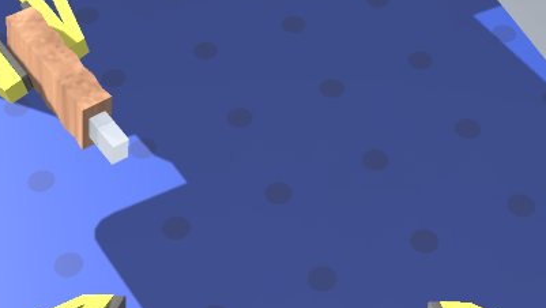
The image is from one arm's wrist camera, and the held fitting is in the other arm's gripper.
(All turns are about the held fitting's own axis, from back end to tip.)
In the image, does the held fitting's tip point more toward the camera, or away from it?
toward
